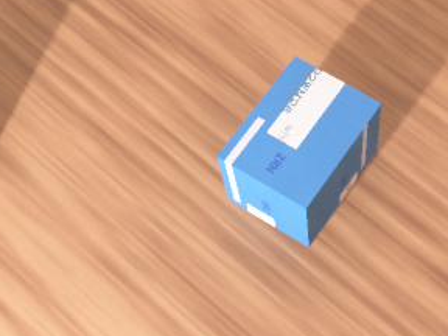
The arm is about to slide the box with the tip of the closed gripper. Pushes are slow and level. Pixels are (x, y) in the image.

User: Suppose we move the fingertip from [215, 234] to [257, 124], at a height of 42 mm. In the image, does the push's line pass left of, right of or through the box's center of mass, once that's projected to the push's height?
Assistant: Left of it

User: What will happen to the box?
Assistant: It slides, and turns clockwise by about 30° (seen from above).
